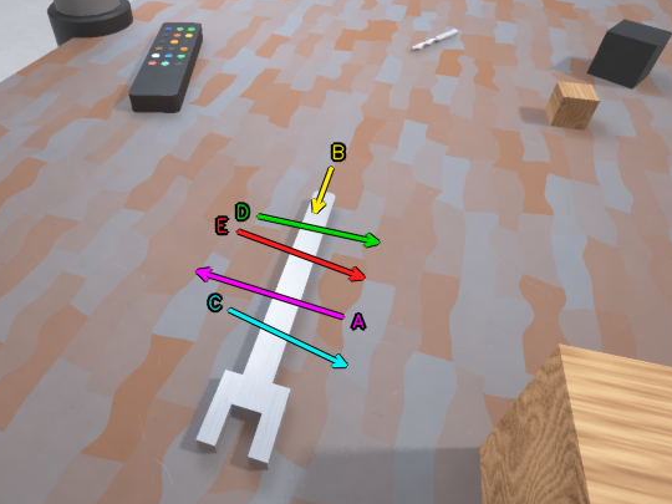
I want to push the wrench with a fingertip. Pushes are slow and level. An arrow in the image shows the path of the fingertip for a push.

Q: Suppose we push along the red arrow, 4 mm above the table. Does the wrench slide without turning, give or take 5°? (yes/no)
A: no

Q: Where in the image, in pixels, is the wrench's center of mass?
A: (285, 307)

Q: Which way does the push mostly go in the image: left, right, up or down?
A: right

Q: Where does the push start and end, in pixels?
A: From (238, 231) to (362, 277)
